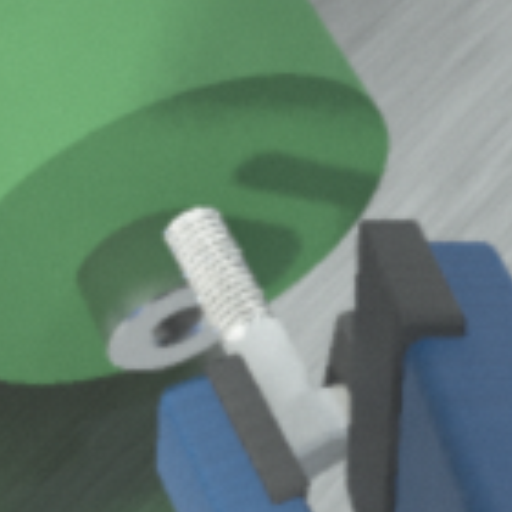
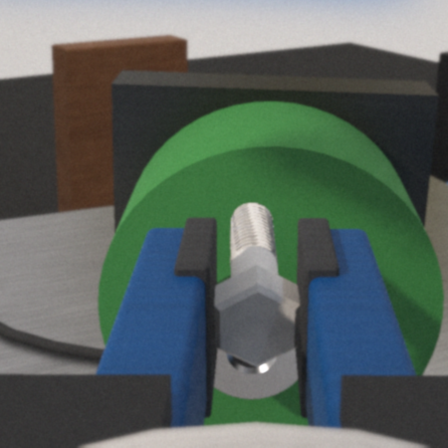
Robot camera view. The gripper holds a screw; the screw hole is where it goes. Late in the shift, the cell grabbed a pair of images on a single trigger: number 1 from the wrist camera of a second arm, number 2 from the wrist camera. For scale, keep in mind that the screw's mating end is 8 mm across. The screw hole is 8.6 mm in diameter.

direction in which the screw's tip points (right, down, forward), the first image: [-0.42, -0.76, 0.50]

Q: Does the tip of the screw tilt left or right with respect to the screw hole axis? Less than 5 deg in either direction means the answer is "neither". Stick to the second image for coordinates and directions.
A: neither

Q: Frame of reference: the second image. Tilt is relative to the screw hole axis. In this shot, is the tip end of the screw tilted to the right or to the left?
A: It's tilted to the left.

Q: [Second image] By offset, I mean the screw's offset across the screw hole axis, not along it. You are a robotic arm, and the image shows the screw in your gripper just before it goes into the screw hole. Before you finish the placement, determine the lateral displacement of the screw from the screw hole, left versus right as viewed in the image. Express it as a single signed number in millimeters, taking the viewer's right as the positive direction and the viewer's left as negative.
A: -0.6 mm
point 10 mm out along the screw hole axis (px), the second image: (251, 380)
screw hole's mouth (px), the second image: (251, 351)
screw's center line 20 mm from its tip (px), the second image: (254, 274)
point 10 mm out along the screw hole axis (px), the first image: (209, 383)
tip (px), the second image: (251, 221)

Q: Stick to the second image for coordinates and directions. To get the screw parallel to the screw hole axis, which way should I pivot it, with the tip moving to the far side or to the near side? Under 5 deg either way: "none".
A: none

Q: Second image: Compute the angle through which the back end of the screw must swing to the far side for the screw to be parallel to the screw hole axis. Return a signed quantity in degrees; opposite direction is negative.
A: -3
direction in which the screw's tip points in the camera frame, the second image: [-0.04, -0.36, 0.93]
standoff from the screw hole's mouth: 0.04 cm
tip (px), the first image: (190, 224)
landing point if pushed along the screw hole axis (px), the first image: (189, 221)

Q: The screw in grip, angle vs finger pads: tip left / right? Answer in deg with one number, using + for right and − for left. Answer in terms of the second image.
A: -2
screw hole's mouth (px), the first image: (180, 326)

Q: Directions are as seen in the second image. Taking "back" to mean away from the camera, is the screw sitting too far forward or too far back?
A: too far forward

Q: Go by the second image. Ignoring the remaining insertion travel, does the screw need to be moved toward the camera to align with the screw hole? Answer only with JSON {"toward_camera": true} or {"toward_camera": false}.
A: {"toward_camera": false}
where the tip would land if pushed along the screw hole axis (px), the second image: (251, 220)
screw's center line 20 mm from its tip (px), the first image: (260, 350)

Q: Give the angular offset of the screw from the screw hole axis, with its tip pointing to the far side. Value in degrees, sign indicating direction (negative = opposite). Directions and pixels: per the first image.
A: -4

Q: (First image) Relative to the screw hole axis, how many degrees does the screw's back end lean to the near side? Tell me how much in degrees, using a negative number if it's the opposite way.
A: -4

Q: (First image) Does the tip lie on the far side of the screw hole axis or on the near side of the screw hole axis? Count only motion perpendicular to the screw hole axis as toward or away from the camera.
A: near side

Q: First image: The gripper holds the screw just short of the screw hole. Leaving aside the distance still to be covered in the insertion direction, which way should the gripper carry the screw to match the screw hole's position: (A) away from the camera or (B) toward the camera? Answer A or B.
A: A
